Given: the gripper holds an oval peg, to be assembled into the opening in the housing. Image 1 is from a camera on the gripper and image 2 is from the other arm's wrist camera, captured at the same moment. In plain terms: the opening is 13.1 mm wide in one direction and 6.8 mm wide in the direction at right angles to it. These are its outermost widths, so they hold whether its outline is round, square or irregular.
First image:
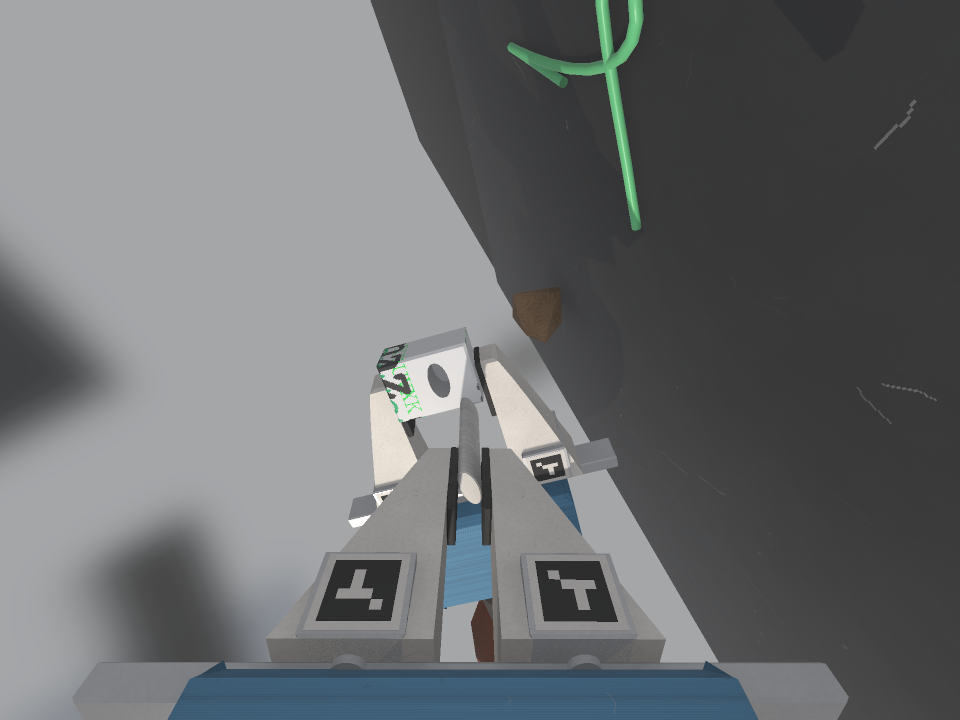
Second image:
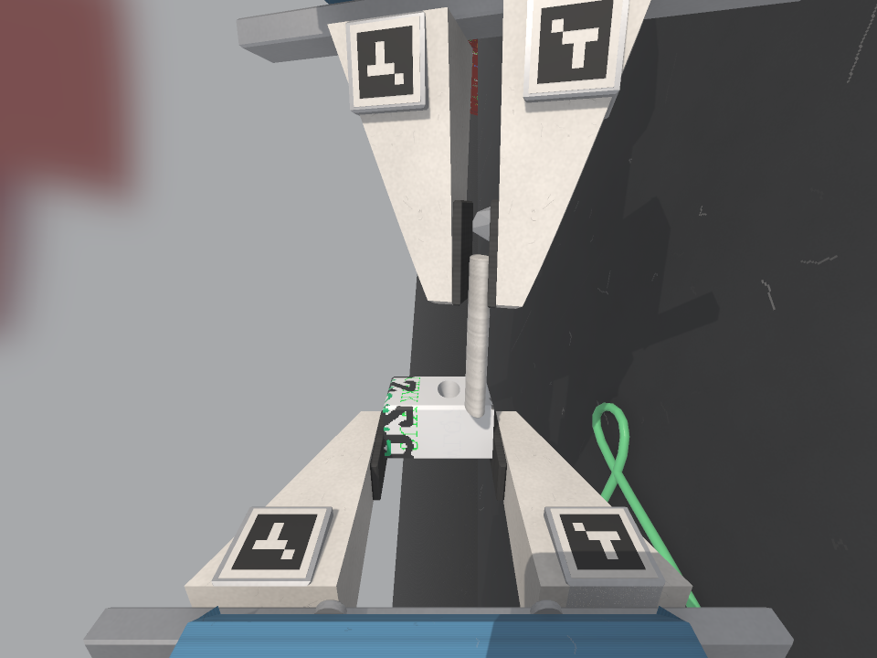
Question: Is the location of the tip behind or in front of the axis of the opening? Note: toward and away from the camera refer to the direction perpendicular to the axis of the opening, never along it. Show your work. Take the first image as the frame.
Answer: The first image: tip at (469, 410), opening at (438, 380)
The second image: tip at (474, 408), opening at (448, 388)
Let g be the gap along the axis, d the offset away from the first image's camera, and s the offset to the right in the first image
s ≈ 11.2 mm
In the first image it looks 8.4 mm out along the axis: 0.45 g + 0.89 d - 0.07 s = 8.4
In the second image it looks -5.3 mm out along the axis: 0.92 g - 0.38 d - 0.14 s = -5.3
Solving: g = 0.2 mm, d = 10.2 mm
So: Behind
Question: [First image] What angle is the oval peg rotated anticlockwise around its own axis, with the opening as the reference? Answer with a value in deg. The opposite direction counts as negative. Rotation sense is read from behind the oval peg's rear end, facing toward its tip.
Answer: 5
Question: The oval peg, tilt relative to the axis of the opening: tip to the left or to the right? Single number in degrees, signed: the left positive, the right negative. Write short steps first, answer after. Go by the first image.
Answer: Tip at (469, 410)
30 mm back along its center line: (469, 463)
If it were straight, that would be at (468, 463)
The difference has a component of 1.3 px to the right
At about 3.52 px/mm, that's 1.3 / 3.52 = 0.4 mm
Its rear end leans asin(0.4 / 30) = 1° that way, so its tip points to the left
So: 1
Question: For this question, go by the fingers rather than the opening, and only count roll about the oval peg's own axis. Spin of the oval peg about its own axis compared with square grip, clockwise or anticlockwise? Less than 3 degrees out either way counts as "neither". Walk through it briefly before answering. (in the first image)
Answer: Across its tip, its midline runs from (462, 413) to (476, 408)
Square in the fingers, that would run from (462, 410) to (477, 410)
So it's rolled about 22° anticlockwise
So: Anticlockwise
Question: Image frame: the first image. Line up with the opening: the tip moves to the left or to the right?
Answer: Left
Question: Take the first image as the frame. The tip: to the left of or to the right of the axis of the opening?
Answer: Right
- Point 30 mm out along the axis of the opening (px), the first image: (430, 429)
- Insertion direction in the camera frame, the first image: [-0.01, -0.40, 0.92]
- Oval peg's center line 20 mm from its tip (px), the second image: (477, 338)
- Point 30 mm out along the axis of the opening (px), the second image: (449, 290)
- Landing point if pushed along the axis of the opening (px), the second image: (474, 409)
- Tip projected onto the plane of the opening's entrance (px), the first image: (469, 410)
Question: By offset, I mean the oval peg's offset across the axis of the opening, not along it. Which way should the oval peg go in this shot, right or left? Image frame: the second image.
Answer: It should go left.
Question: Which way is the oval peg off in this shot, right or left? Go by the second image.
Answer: It's off to the right.
